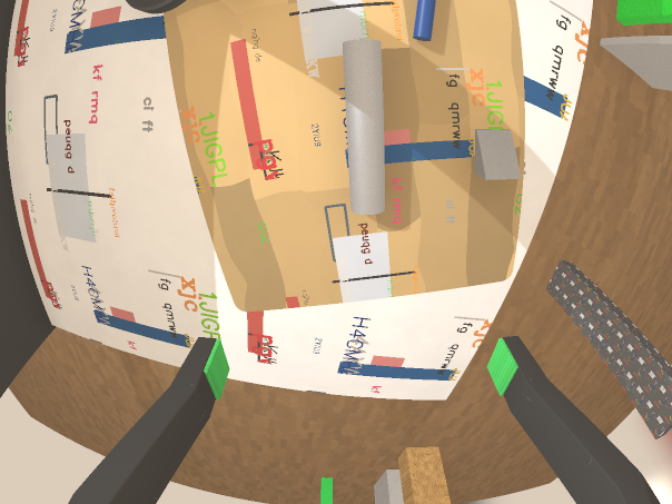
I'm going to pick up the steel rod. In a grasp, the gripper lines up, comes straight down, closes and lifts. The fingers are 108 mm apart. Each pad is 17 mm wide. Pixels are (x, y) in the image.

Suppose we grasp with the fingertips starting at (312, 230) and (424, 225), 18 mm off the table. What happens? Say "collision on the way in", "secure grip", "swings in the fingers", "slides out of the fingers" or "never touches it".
never touches it
